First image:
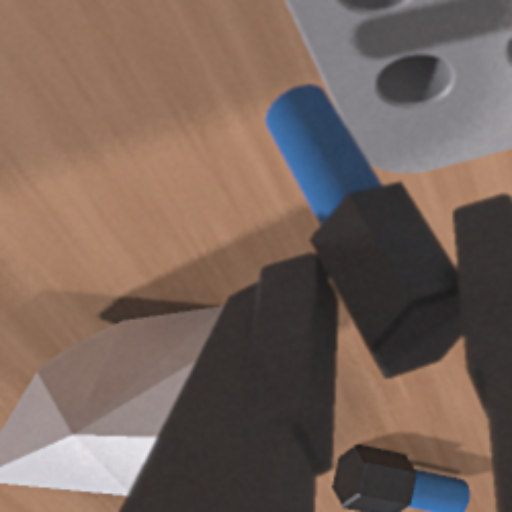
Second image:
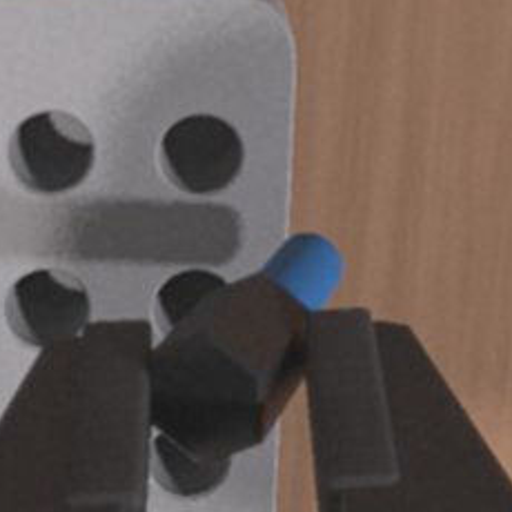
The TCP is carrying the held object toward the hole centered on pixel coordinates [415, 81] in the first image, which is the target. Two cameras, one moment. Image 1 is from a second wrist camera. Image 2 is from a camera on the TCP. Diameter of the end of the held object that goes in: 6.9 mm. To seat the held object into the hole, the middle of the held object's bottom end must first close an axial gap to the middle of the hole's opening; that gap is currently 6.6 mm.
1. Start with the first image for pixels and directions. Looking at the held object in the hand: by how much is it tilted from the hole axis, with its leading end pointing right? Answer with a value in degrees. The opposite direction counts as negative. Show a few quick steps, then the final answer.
Leading end at (294, 106)
30 mm back along its center line: (427, 335)
If it were straight, that would be at (307, 387)
The difference has a component of 124.3 px right
At about 11.79 px/mm, that's 124.3 / 11.79 = 10.5 mm
Its tail end leans asin(10.5 / 30) = 20° that way, so its leading end points left
Answer: -20

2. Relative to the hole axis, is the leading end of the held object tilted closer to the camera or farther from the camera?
Farther

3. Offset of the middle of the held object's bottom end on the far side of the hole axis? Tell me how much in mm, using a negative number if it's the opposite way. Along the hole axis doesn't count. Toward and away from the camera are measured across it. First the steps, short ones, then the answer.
The first image: leading end at (294, 106), hole at (415, 81)
The second image: leading end at (311, 263), hole at (199, 155)
Let g be the gap along the axis, d the offset away from the first image's camera, and s the offset to the right in the first image
s ≈ -13.3 mm
In the first image it looks 0.4 mm out along the axis: 0.77 g + 0.63 d + 0.04 s = 0.4
In the second image it looks 10.7 mm out along the axis: 0.31 g - 0.93 d - 0.2 s = 10.7
Solving: g = 6.5 mm, d = -6.5 mm
Answer: -6.5

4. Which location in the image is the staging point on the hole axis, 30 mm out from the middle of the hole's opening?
(452, 328)

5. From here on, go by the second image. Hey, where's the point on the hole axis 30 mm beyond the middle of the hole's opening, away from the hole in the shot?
(195, 272)

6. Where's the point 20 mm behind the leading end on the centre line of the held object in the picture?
(245, 346)

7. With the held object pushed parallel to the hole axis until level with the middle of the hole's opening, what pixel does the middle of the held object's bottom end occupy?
(306, 238)

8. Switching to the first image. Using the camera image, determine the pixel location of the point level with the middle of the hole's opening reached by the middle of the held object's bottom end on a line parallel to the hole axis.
(292, 59)
